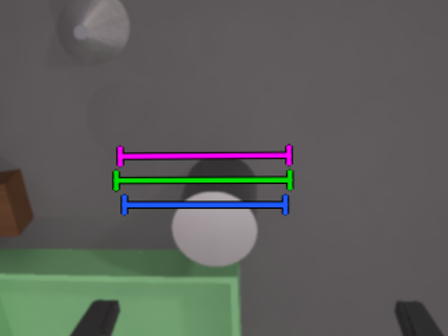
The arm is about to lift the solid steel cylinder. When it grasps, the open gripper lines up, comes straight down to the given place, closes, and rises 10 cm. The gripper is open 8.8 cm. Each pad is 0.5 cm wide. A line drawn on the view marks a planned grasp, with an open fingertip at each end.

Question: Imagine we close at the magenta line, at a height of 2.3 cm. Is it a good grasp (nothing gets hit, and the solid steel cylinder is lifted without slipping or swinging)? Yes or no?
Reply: No
